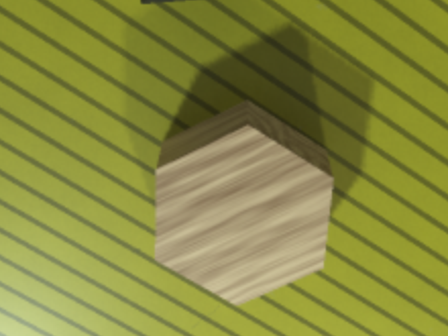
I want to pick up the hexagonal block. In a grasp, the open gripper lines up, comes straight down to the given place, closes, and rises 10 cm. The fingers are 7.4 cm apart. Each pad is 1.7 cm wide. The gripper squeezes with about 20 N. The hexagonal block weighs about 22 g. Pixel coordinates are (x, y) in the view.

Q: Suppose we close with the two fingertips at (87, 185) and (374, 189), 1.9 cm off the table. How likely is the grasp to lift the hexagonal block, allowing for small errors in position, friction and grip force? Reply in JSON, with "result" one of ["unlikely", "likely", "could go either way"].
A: {"result": "could go either way"}
